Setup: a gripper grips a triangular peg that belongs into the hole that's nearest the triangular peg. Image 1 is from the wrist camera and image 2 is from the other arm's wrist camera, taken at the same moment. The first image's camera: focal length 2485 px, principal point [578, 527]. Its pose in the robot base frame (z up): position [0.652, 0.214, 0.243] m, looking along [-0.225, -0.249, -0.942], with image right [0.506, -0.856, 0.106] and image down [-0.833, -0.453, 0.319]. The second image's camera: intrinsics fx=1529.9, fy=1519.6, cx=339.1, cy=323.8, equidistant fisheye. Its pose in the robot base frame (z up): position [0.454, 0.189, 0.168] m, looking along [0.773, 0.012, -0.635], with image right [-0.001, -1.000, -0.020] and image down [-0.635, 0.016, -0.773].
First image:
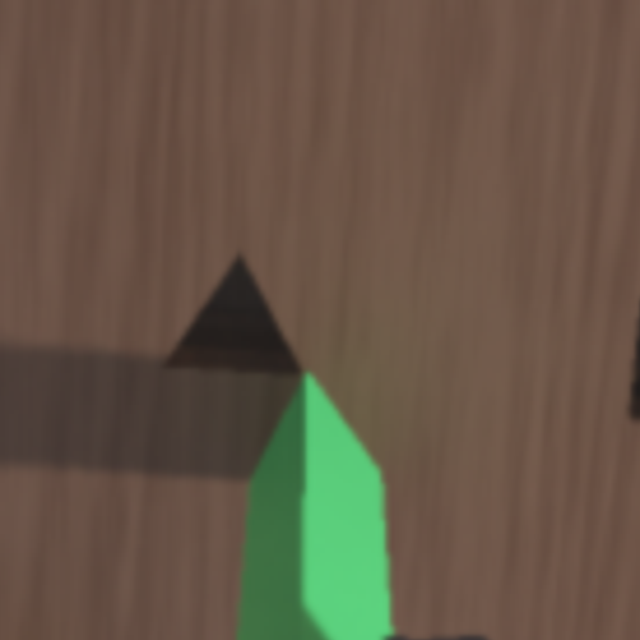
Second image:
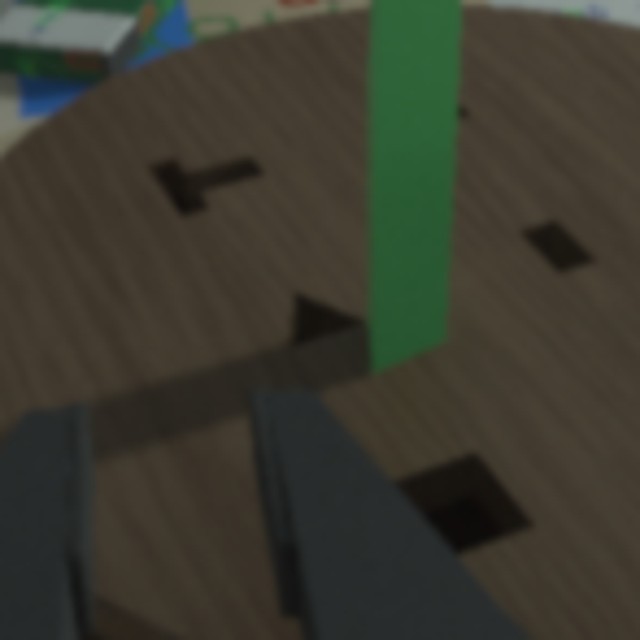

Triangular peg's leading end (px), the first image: [312, 442]
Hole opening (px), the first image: [235, 331]
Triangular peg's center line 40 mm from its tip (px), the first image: [310, 632]
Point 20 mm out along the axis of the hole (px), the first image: [229, 397]
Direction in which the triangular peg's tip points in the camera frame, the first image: [-0.10, -0.36, 0.93]
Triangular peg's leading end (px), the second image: [395, 343]
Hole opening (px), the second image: [316, 320]
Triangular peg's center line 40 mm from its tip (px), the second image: [401, 73]
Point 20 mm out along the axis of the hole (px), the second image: [311, 192]
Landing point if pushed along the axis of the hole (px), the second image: [395, 345]
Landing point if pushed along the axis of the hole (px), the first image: [312, 441]
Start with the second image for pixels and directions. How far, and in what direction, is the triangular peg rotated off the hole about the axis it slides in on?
7.5 degrees counterclockwise
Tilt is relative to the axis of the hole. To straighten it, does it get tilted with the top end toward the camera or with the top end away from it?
Top away
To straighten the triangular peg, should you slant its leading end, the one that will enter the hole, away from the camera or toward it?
toward
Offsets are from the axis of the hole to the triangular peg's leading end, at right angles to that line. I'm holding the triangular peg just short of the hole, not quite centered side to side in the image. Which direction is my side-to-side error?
Rightward.
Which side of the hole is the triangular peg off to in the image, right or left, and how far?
Right, 9.9 mm
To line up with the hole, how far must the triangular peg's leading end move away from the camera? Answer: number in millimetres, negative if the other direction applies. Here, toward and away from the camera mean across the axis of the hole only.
5.2
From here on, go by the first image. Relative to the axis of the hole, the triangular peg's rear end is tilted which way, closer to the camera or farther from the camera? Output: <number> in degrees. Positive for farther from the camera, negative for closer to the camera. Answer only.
2.4
